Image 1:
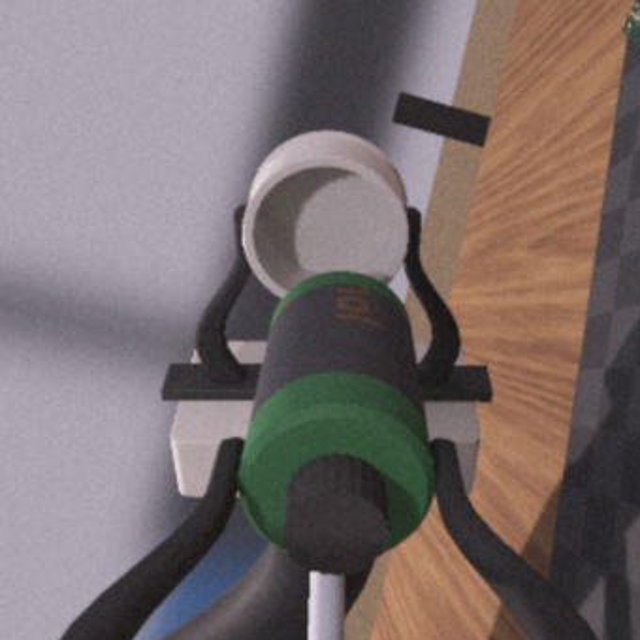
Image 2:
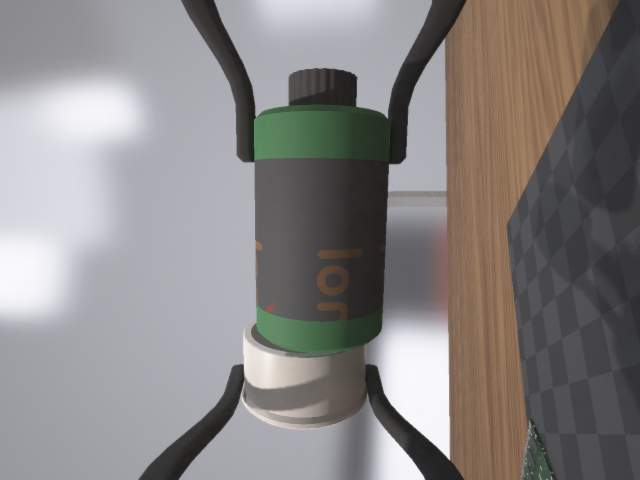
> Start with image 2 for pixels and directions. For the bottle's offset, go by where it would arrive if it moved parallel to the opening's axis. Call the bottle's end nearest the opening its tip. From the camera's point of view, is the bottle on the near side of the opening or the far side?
The near side.
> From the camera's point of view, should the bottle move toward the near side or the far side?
Toward the far side.
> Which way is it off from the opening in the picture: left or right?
Right
